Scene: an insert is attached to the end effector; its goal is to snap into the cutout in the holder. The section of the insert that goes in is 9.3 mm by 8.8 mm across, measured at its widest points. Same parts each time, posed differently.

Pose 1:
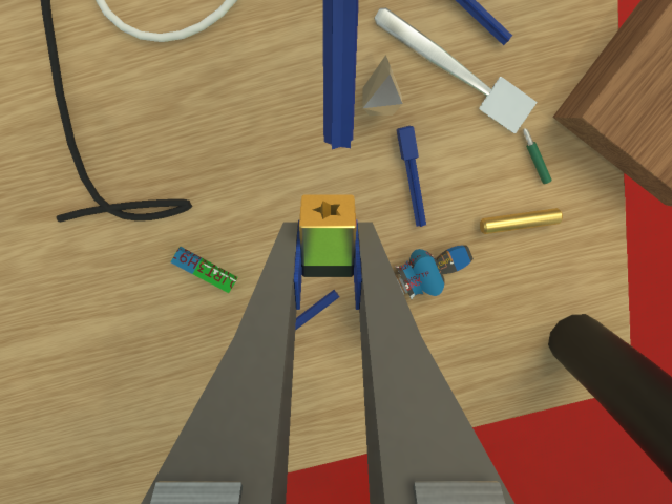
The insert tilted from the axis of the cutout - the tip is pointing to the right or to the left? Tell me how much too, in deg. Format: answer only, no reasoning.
0 degrees

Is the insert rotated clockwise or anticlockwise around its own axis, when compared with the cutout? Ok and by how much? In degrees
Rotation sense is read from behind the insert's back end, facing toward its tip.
Clockwise, 10 degrees

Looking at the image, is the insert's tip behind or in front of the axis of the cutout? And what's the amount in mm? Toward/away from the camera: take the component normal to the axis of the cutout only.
In front, 2 mm
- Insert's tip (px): [339, 143]
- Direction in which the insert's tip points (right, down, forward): [0.00, 0.76, 0.65]

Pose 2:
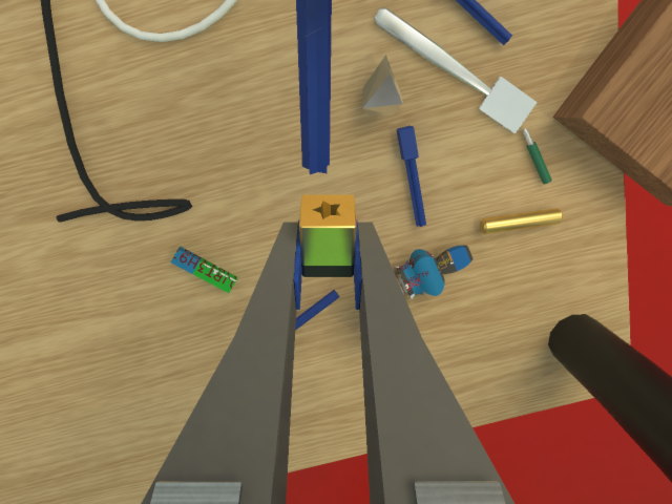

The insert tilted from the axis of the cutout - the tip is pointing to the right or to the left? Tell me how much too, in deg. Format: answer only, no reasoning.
0 degrees

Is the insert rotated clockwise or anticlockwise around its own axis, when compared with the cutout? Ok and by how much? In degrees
Clockwise, 9 degrees

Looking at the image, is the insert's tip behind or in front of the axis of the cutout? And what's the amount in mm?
Behind, 1 mm
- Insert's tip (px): [316, 167]
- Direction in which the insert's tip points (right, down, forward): [-0.01, 0.74, 0.68]

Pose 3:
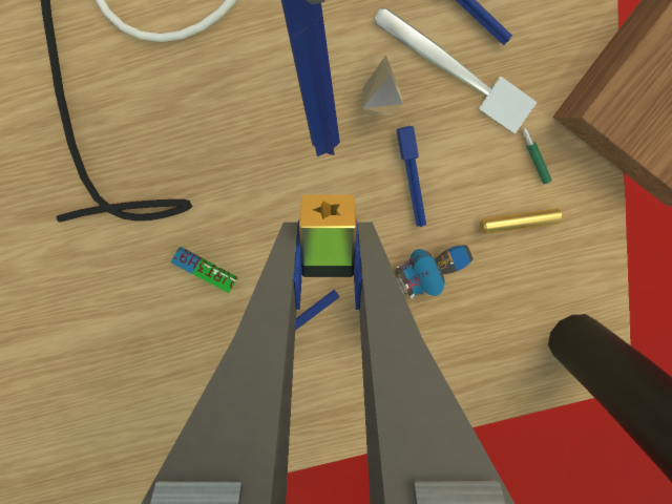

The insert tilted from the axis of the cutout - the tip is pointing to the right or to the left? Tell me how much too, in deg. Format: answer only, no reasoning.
Right, 7 degrees

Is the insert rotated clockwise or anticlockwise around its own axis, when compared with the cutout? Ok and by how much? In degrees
Clockwise, 20 degrees

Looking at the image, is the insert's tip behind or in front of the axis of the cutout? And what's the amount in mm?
Behind, 4 mm
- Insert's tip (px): [326, 147]
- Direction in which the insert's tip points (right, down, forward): [0.12, 0.50, 0.86]

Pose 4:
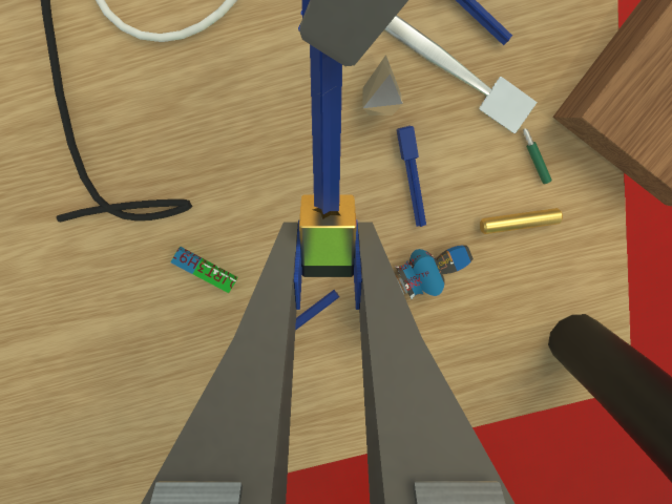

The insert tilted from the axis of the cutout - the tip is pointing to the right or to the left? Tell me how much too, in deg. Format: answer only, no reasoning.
0 degrees

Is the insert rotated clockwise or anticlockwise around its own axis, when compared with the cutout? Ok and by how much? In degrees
0 degrees

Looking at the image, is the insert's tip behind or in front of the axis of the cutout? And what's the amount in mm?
0 mm
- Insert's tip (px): [327, 206]
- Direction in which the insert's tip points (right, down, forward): [0.00, 0.73, 0.68]

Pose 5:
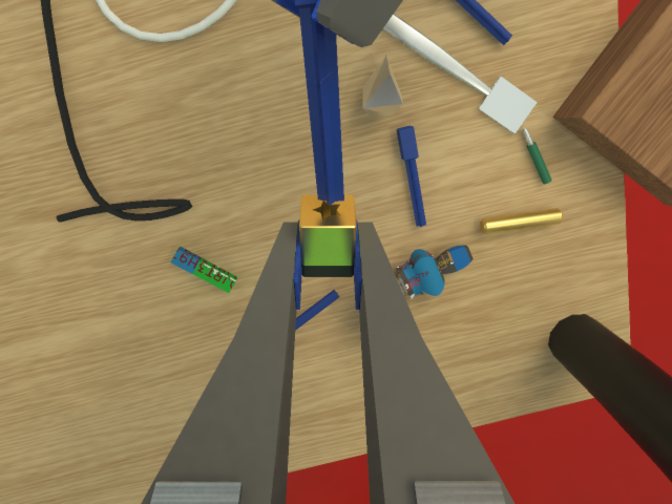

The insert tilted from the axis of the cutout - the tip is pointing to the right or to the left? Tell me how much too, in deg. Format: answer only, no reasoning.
Right, 4 degrees

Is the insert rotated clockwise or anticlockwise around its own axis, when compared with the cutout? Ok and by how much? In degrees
Anticlockwise, 10 degrees

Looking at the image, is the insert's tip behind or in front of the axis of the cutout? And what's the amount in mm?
Behind, 1 mm
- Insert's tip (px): [331, 197]
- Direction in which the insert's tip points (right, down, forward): [0.07, 0.74, 0.67]

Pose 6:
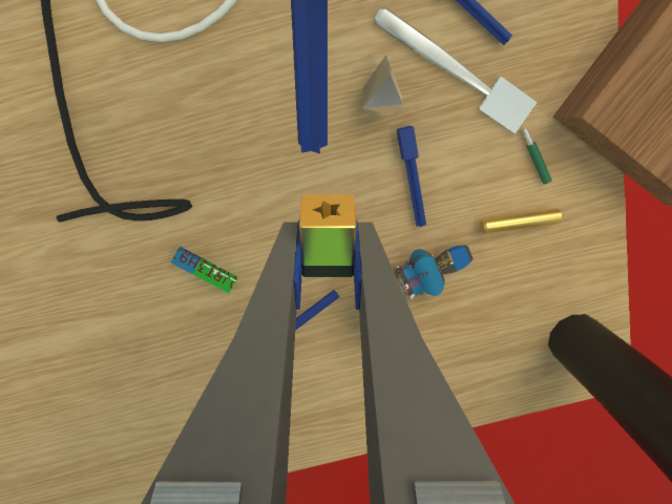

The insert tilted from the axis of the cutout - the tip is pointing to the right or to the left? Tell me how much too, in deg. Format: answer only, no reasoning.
0 degrees

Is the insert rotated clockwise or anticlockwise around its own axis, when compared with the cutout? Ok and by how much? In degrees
Clockwise, 24 degrees

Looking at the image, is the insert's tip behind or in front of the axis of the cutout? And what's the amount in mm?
In front, 2 mm
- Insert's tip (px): [312, 146]
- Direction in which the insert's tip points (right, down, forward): [0.00, 0.73, 0.68]

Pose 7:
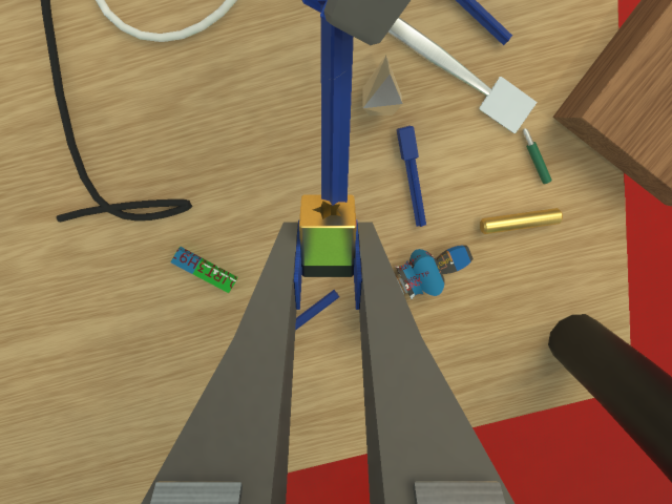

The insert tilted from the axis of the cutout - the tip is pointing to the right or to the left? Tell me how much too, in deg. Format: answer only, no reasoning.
0 degrees

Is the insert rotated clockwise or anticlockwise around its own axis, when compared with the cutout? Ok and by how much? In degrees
Anticlockwise, 5 degrees

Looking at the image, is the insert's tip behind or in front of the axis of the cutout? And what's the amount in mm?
Behind, 2 mm
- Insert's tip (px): [335, 198]
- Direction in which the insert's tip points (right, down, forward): [-0.01, 0.79, 0.61]

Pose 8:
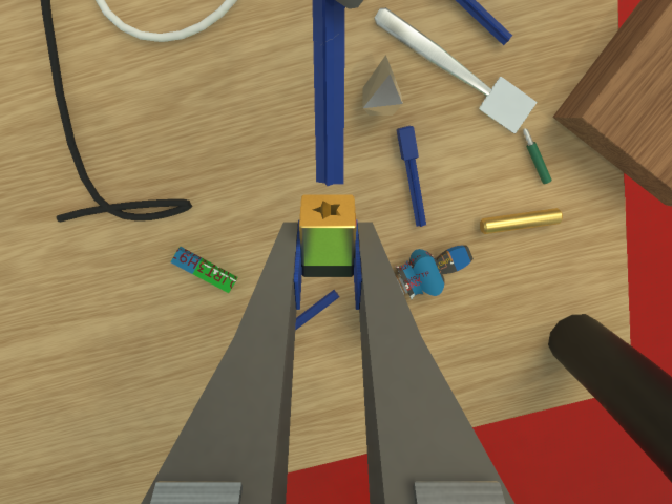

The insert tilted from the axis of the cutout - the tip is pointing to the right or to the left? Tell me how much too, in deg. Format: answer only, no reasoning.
Right, 1 degree

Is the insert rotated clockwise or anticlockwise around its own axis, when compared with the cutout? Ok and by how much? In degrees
Anticlockwise, 4 degrees

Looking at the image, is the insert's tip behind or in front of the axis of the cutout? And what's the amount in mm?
In front, 2 mm
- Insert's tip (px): [330, 181]
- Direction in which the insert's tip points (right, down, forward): [0.01, 0.88, 0.47]
